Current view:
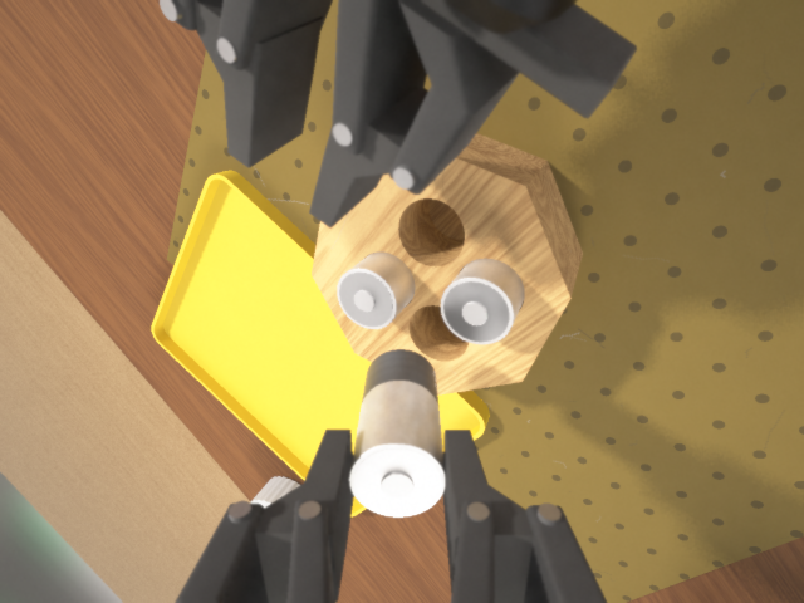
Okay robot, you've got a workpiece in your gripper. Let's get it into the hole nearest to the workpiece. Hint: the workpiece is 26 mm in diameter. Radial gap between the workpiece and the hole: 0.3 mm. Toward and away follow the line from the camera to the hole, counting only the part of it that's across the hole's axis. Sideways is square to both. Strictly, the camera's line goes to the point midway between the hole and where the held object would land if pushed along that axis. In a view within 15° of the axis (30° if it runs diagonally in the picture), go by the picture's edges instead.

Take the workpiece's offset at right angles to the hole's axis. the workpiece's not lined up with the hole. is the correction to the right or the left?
to the right

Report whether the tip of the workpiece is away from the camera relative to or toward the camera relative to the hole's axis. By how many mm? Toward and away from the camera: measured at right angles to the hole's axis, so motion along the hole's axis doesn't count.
away, 4.5 mm

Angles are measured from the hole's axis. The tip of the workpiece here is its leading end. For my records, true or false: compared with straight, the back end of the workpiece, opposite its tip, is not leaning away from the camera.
True

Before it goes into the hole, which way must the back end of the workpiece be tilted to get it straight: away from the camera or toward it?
The back end must be tilted 16° away from the camera.

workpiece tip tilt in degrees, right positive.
-18

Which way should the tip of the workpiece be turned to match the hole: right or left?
Right

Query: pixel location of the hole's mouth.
(438, 334)

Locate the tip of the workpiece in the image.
(401, 379)

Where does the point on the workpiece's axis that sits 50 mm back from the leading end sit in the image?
(397, 482)

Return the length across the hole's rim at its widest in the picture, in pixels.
64 px

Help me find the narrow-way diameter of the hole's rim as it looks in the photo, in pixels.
51 px

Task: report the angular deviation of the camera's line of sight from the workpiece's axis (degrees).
33°

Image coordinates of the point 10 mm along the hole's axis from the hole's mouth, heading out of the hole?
(429, 346)

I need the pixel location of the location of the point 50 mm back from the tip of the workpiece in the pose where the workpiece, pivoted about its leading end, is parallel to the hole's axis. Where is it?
(327, 480)

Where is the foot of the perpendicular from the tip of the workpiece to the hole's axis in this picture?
(409, 374)
